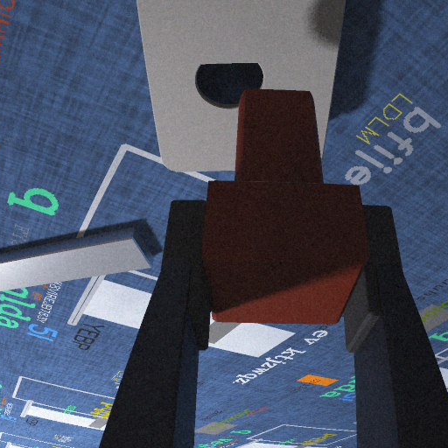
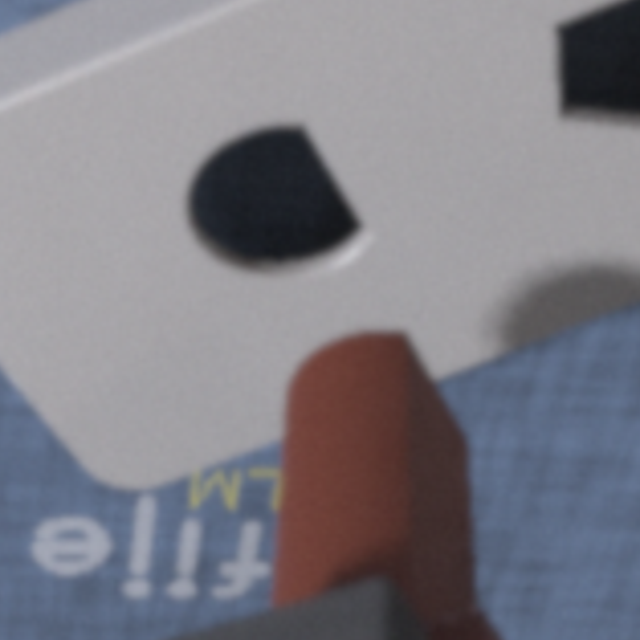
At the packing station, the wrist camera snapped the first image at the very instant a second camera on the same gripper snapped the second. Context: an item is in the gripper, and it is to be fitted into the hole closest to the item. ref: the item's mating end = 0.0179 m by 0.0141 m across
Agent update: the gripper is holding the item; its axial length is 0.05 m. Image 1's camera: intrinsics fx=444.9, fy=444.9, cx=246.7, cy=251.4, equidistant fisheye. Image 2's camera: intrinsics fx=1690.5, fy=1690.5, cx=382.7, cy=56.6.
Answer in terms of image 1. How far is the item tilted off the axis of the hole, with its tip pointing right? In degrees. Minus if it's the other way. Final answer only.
4

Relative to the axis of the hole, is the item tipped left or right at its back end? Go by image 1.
Left

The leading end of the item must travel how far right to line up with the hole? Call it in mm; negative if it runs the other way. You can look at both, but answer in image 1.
-11

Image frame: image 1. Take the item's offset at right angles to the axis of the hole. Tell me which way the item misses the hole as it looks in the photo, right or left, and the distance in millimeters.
Right, 11 millimeters

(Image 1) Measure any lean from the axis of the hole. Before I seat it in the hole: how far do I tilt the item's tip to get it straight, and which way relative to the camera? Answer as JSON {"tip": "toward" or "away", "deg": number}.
{"tip": "away", "deg": 5}

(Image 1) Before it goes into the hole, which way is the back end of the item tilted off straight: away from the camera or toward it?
The back end is tilted 5° away from the camera.

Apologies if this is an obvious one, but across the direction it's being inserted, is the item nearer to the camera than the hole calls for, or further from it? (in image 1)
nearer
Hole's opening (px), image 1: [229, 80]
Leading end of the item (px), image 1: [276, 105]
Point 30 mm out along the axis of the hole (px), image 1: [231, 150]
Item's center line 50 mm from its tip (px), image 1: [280, 297]
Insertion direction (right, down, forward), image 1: [-0.04, -0.80, 0.60]
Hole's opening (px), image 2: [286, 204]
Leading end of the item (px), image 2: [385, 400]
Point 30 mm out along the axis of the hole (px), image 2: [309, 445]
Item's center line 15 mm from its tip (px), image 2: [385, 534]
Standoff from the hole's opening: 18 mm
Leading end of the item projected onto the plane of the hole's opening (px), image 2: [366, 268]
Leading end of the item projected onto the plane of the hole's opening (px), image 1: [270, 69]

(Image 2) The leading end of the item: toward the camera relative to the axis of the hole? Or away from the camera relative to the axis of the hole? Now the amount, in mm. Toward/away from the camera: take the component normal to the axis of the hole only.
Away, 9 mm

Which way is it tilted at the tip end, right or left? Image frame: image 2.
right

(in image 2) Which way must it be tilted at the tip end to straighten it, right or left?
left
